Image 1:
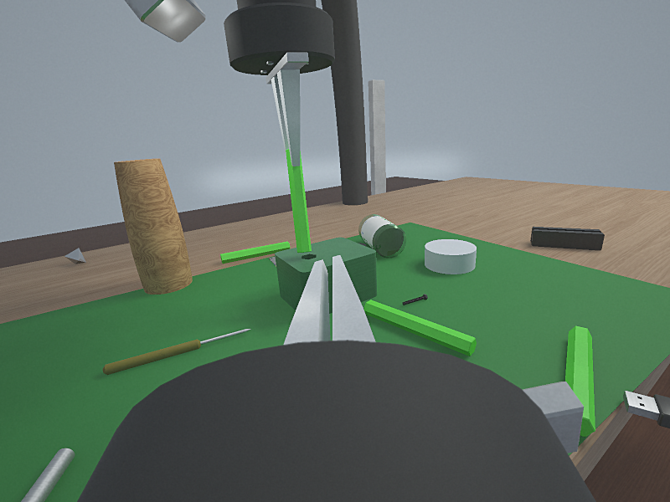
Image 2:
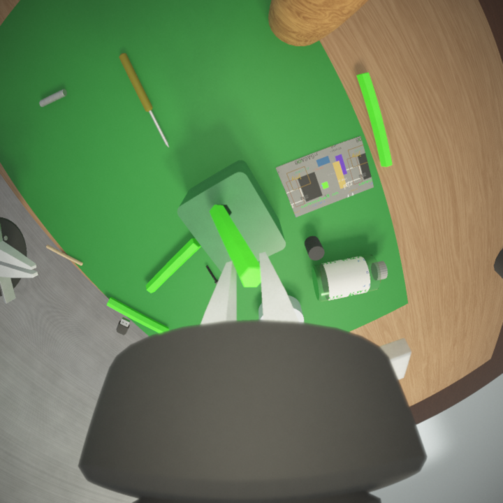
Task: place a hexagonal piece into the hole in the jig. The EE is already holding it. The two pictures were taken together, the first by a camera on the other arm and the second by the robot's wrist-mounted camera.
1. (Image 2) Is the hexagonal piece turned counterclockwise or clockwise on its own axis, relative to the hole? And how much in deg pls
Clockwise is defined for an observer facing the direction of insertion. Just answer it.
12.1 deg clockwise

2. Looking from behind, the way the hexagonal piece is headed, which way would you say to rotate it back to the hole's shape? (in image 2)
Counterclockwise.

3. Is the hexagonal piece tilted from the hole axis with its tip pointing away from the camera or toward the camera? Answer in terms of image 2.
away

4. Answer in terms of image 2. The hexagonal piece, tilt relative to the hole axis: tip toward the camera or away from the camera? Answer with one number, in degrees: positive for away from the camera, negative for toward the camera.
5.9

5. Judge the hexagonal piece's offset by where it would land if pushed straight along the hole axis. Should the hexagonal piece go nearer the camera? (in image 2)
No

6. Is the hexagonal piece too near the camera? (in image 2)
Yes

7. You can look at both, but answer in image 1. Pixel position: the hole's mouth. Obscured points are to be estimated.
x=308, y=256

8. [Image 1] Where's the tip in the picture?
x=304, y=252

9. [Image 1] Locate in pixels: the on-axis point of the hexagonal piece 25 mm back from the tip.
x=301, y=223

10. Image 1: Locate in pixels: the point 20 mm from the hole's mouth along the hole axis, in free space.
x=306, y=235

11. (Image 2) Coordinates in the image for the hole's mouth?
x=222, y=212

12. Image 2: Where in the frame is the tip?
x=217, y=211

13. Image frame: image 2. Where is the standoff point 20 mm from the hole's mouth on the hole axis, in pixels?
x=220, y=223

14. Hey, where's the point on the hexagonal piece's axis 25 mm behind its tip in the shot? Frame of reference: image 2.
x=224, y=224

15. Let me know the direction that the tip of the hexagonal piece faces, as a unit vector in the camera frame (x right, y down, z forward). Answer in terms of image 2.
[-0.30, -0.47, 0.83]

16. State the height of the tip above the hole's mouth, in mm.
5.5

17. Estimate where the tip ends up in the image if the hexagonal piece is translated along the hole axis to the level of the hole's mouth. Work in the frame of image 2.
x=218, y=208

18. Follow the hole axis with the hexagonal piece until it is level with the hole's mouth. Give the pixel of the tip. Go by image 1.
x=305, y=257

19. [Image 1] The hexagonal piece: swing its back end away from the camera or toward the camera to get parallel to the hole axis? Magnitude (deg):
15.9 deg toward

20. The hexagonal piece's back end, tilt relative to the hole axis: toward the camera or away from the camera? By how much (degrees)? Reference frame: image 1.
15.9 deg away
